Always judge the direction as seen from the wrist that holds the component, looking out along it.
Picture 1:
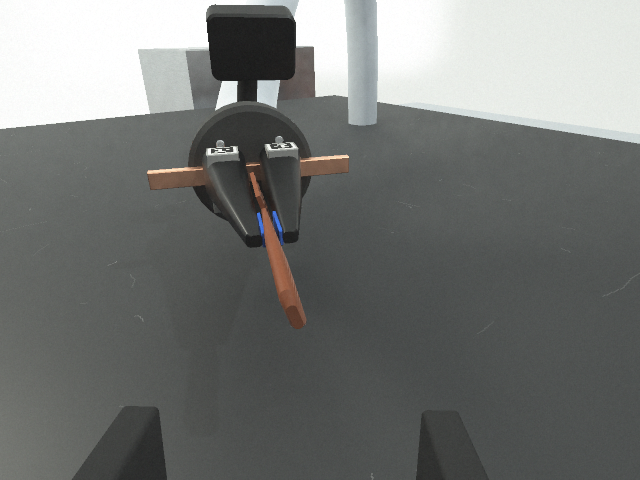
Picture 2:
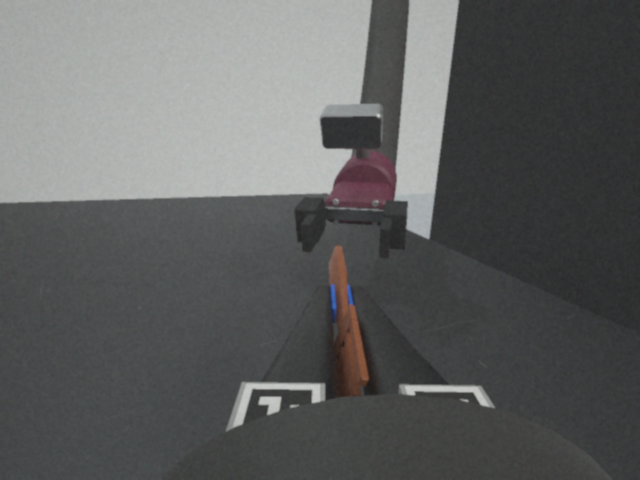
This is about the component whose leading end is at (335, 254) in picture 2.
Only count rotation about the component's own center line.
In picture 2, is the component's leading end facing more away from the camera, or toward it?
Away
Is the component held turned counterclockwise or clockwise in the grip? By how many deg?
Clockwise, 16.7°
